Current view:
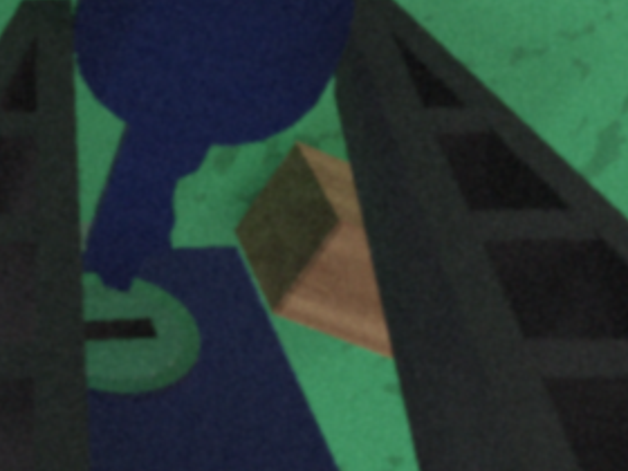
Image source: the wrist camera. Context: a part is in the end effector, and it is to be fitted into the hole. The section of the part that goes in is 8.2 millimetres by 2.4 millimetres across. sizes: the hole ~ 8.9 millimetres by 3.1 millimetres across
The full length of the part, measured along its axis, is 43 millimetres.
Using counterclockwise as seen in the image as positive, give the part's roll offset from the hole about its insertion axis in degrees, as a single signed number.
-11
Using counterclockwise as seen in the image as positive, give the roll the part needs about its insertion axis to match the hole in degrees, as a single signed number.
11
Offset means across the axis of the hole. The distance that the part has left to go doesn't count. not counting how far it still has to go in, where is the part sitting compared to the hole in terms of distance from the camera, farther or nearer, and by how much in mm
nearer, 3 mm
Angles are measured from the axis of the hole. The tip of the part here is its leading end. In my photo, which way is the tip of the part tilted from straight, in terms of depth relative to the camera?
Toward the camera
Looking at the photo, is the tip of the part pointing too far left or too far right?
It's pointing too far left.
